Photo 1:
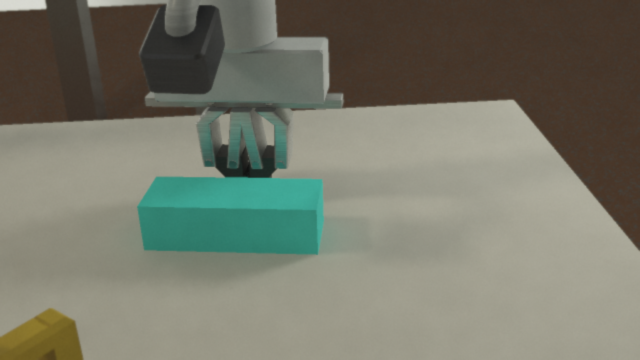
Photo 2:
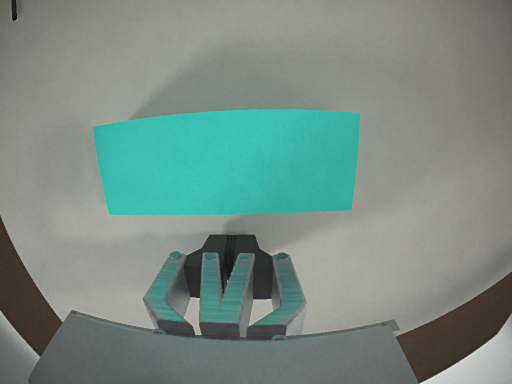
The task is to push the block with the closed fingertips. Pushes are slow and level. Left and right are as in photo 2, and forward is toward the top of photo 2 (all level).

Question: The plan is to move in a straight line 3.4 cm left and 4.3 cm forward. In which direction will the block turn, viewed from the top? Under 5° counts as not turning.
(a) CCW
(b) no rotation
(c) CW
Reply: c

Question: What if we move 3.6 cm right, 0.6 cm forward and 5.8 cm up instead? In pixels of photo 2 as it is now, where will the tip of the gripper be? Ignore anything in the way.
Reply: (338, 332)

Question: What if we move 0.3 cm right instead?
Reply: (239, 250)
